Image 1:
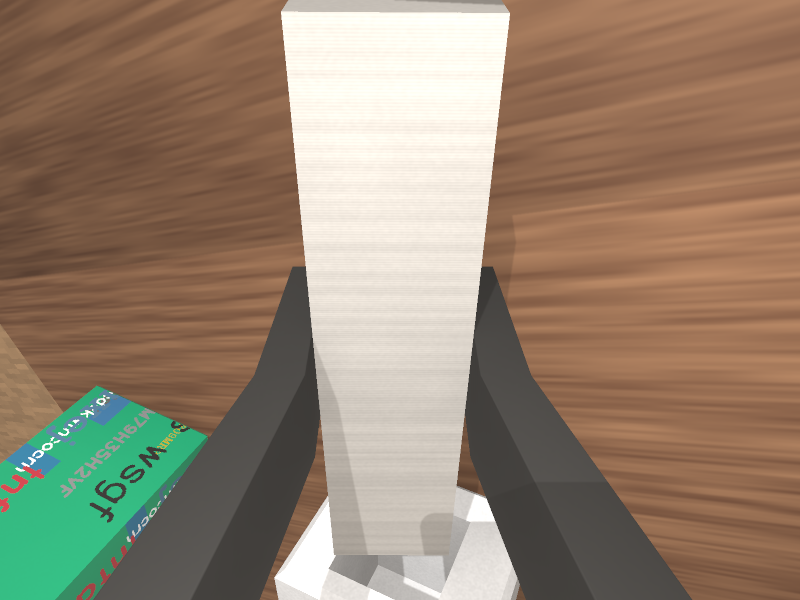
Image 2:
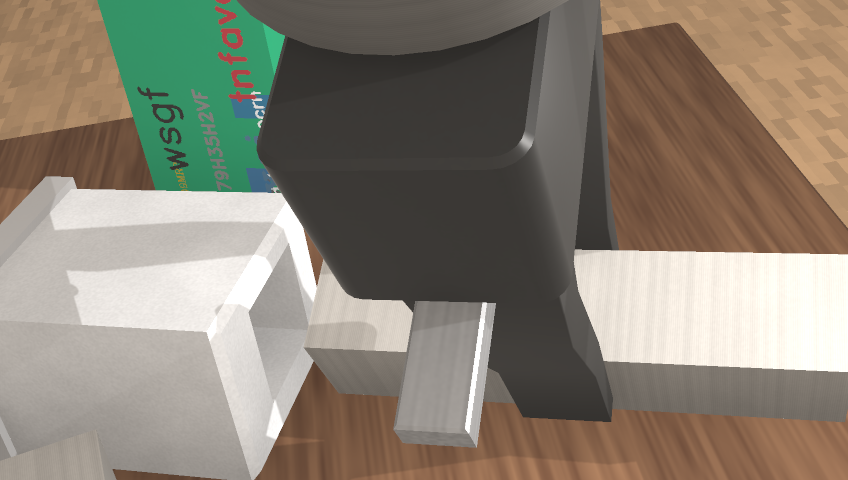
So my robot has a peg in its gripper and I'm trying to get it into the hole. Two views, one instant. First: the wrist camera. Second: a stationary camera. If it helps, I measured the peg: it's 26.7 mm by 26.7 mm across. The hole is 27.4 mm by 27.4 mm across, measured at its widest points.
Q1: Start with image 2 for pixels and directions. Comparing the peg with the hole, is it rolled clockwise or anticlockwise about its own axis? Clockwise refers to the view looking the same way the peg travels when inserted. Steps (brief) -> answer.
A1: Across its leading end, its midline runs from [321, 371] to [343, 272]
Matched to the hole, that would run from [315, 356] to [348, 287]
So it's rolled about 25° anticlockwise
=> anticlockwise
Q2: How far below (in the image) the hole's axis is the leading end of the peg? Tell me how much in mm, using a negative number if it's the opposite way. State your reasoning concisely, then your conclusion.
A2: Leading end at [332, 320], hole at [281, 321]
Gap along the axis ≈ 11.4 mm
Pushed straight in, it lands at [288, 318]
Its miss has a component of 4.0 px toward the top of the picture
Scale that way ≈ 4.14 px/mm
Offset = 4.0 / 4.14 = 1.0 mm
=> -1.0
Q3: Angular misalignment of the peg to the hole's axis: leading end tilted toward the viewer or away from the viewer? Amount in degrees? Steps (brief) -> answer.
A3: Leading end at [332, 320]
50 mm back along its center line: [537, 328]
If it were straight, that would be at [537, 331]
The difference has a component of 0.6 px toward the viewer
At about 0.73 px/mm, that's 0.6 / 0.73 = 0.8 mm
Its rear end leans asin(0.8 / 50) = 1° that way, so its leading end points away from the viewer
=> 1° away
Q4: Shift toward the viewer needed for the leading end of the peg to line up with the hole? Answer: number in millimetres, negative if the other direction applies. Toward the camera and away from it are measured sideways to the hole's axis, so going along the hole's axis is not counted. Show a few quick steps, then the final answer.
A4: Image 2: leading end at [332, 320], hole at [281, 321]
Image 1: leading end at [391, 504], hole at [401, 544]
Let g be the gap along the axis, d the offset away from image 2's camera, and s the offset downward in image 2
s ≈ -1.0 mm
In image 2 it looks 12.3 mm out along the axis: 0.92 g + 0.38 d = 12.3
In image 1 it looks 9.1 mm out along the axis: 0.53 g + 0.75 d + 0.39 s = 9.1
Solving: g = 11.5 mm, d = 4.5 mm
=> 4.5
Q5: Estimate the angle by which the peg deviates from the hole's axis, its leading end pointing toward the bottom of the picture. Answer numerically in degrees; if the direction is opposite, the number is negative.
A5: 1
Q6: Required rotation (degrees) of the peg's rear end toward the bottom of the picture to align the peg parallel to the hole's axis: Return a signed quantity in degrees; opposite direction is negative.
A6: 1
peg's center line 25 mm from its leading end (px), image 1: [391, 439]
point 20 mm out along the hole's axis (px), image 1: [403, 496]
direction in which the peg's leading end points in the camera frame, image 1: [-0.01, 0.80, 0.60]
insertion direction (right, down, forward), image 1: [-0.01, 0.81, 0.59]
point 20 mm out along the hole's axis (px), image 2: [360, 326]
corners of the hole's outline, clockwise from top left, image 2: [288, 242], [309, 330], [273, 403], [248, 312]
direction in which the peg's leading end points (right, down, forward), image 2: [-0.96, -0.02, 0.28]
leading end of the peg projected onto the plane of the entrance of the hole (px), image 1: [391, 531]
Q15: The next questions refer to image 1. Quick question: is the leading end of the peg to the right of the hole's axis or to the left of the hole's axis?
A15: left
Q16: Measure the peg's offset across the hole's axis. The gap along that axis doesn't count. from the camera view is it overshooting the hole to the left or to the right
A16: to the left
